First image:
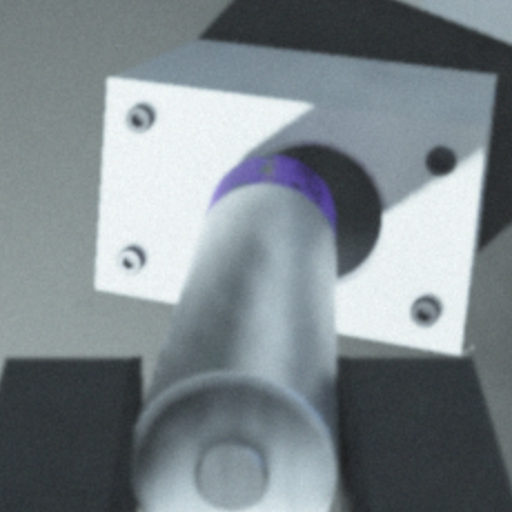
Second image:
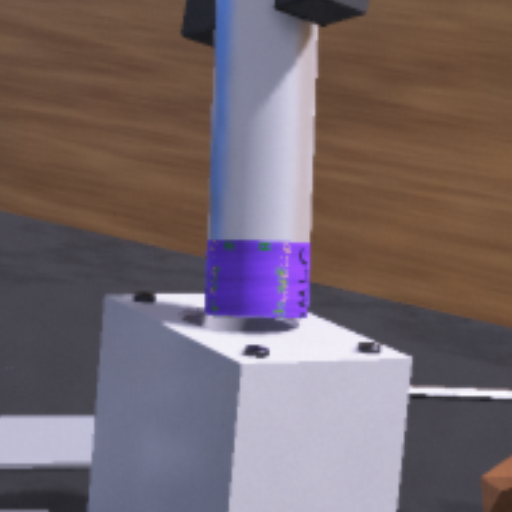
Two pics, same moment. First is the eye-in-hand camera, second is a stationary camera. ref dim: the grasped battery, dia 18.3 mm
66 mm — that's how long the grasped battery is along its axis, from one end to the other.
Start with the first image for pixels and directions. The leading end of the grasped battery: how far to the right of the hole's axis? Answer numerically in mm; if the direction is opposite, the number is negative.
-6

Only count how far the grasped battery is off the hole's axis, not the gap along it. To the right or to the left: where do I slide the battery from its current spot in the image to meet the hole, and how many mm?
To the right, 6 mm

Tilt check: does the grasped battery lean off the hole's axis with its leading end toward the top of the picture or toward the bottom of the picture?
Up

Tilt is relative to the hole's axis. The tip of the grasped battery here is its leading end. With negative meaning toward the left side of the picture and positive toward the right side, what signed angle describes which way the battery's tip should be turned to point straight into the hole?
+10°

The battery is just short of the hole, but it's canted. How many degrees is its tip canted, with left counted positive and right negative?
+10°

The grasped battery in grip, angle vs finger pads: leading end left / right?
Right

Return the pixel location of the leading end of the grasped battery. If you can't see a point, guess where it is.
(271, 215)

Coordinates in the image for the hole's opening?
(311, 215)

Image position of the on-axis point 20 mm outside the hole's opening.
(281, 259)

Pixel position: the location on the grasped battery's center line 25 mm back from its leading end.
(260, 285)

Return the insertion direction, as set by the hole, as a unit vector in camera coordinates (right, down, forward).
[0.26, -0.13, 0.96]

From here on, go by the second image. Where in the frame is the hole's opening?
(238, 319)

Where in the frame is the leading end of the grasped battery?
(256, 317)

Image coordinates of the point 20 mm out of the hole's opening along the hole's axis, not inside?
(248, 210)

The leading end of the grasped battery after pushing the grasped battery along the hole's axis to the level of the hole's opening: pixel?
(255, 326)

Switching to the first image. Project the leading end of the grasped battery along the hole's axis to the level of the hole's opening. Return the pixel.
(274, 212)

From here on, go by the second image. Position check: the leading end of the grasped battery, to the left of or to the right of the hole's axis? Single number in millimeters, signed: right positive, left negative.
3

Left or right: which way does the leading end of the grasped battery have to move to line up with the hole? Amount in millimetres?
3 mm left

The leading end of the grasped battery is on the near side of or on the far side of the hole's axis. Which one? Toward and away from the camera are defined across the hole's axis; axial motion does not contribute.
Near side

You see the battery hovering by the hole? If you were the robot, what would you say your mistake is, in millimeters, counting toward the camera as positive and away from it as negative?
+5 mm
